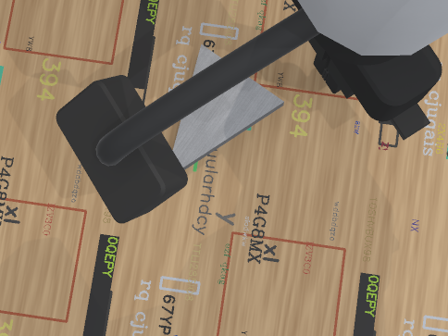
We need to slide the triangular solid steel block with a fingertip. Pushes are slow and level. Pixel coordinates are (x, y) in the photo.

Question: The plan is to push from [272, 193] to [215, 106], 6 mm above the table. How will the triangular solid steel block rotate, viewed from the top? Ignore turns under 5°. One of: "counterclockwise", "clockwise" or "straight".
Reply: straight
